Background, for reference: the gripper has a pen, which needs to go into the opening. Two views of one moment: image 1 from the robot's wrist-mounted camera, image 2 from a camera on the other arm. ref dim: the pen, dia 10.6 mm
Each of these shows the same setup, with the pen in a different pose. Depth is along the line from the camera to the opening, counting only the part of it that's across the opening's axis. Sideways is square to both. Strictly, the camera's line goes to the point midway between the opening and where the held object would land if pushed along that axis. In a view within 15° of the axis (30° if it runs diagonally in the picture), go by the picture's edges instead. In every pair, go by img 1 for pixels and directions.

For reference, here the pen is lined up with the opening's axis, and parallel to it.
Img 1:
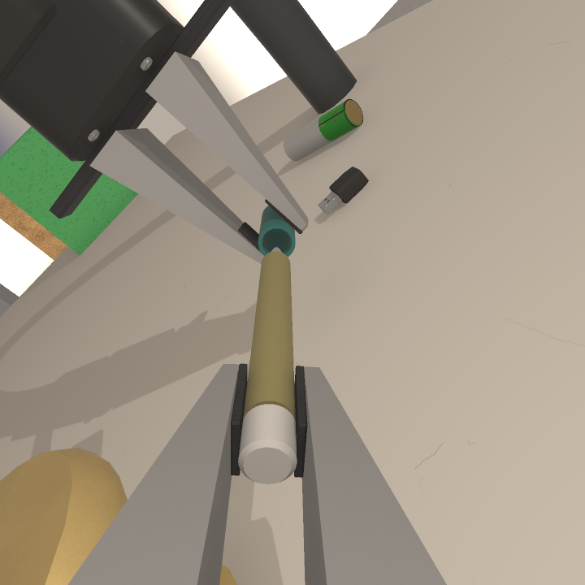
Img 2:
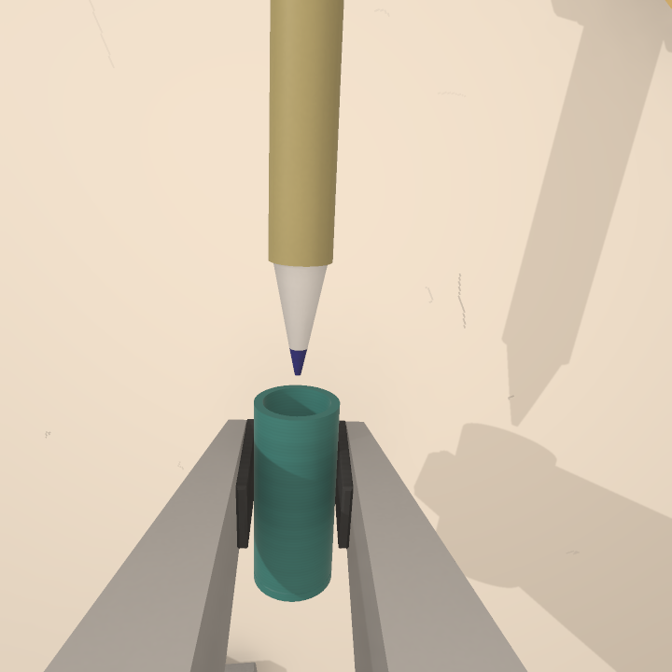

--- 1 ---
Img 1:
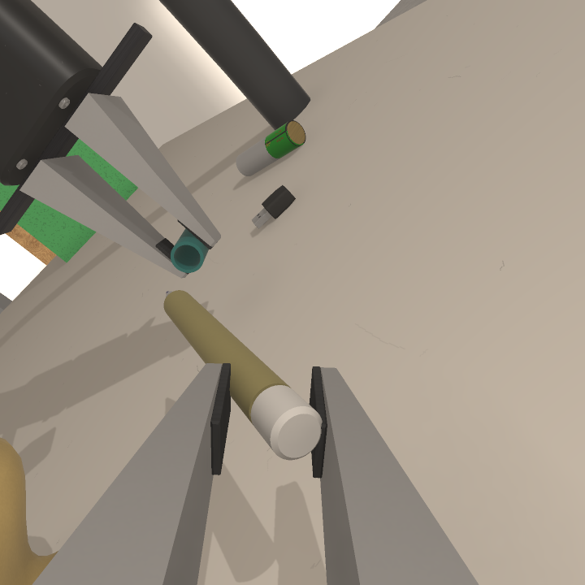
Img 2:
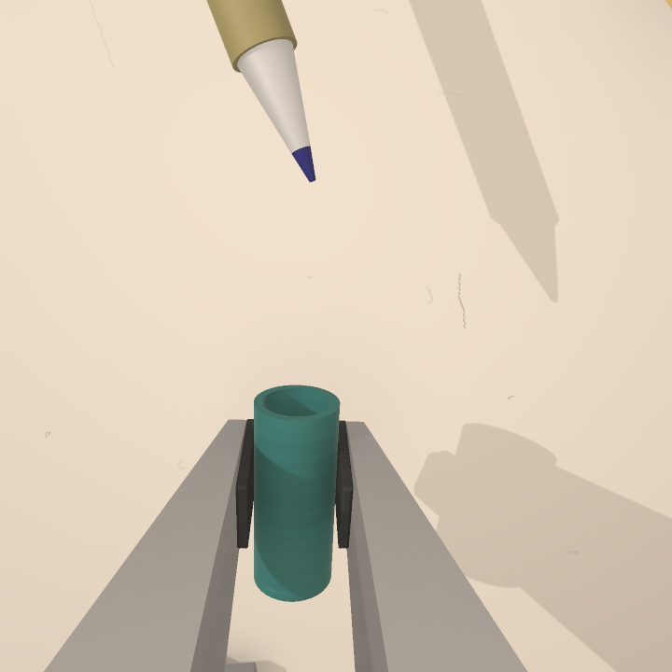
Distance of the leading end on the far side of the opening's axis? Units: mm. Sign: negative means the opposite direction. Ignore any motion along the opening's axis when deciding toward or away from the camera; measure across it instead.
+1.6
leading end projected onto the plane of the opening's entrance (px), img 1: (185, 259)
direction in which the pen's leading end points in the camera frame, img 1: [-0.42, -0.22, 0.88]
